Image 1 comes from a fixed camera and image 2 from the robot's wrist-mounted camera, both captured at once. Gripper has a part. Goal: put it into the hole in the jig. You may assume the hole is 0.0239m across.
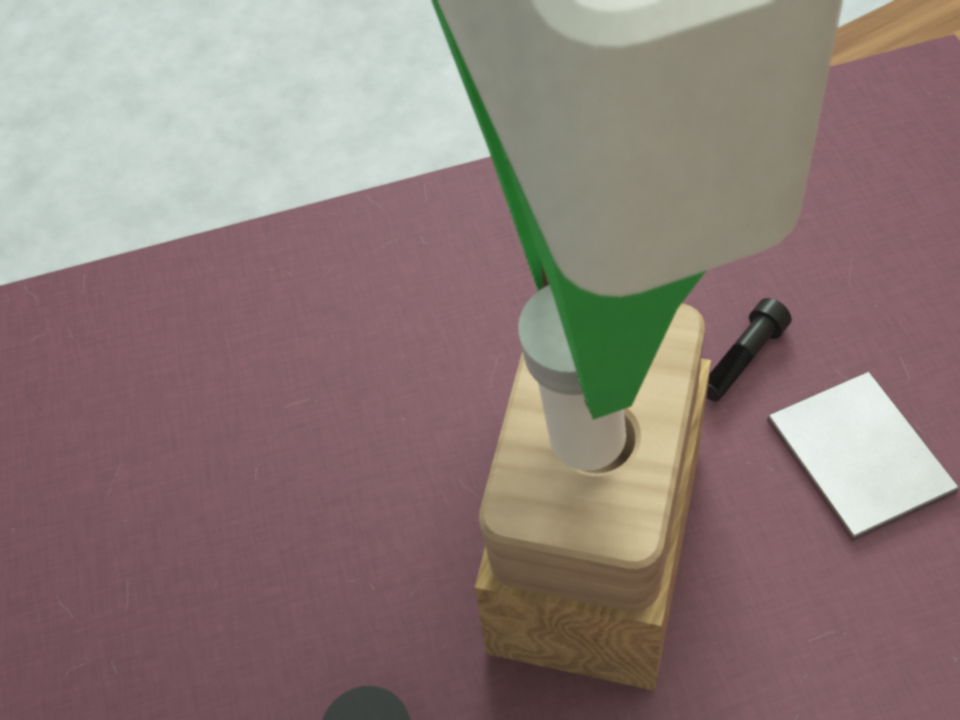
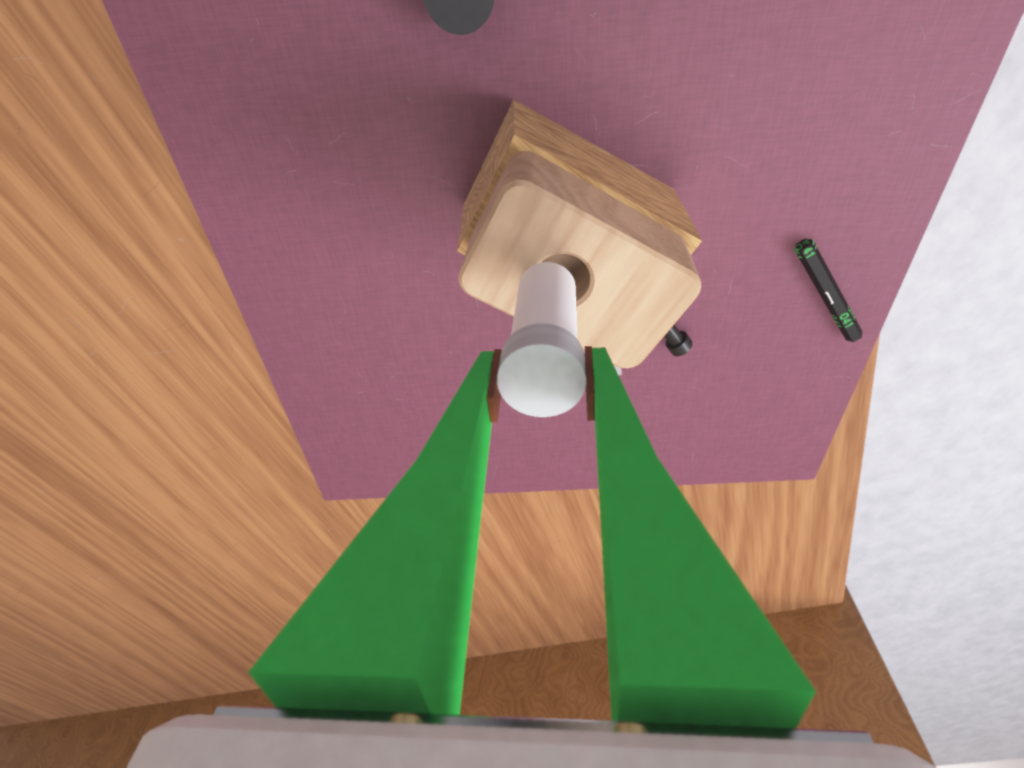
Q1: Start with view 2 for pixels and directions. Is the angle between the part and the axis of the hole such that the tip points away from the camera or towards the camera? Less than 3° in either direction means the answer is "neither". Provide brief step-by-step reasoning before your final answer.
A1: If it were straight, the part would be seen about 28° from end-on
It's seen about 26° from end-on
Its rear end leans 28 - 26 = 2° towards the camera, so its tip points away from the camera
=> neither
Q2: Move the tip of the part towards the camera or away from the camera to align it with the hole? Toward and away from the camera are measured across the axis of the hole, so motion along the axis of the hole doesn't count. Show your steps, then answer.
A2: View 2: tip at (546, 287), hole at (562, 281)
View 1: tip at (587, 437), hole at (596, 435)
Let g be the gap along the axis, d the offset away from view 2's camera, and s the offset to the right in view 2
s ≈ -6.1 mm
In view 2 it looks 2.1 mm out along the axis: 0.47 g + 0.88 d + 0.02 s = 2.1
In view 1 it looks -2.6 mm across the axis (right is positive): 0.96 d - 0.27 s = -2.6
Solving: g = 13.0 mm, d = -4.4 mm
=> Away
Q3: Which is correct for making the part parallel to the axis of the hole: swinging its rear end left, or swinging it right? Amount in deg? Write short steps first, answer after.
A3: Tip at (546, 287)
50 mm back along its center line: (542, 355)
If it were straight, that would be at (543, 361)
The difference has a component of 0.5 px left
At about 3.06 px/mm, that's 0.5 / 3.06 = 0.2 mm
Its rear end leans asin(0.2 / 50) = 0° that way
=> 0°
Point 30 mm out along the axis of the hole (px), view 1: (595, 388)
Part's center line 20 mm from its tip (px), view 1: (583, 406)
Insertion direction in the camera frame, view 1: [0.09, 0.50, 0.86]
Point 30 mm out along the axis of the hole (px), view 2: (561, 319)
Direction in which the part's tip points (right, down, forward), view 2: [0.08, -0.59, 0.81]
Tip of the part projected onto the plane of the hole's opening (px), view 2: (547, 272)
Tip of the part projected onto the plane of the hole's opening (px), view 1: (588, 456)
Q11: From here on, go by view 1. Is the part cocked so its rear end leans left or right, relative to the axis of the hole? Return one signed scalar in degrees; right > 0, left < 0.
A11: -2
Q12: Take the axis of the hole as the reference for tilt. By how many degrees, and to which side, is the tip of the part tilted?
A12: 2° to the right
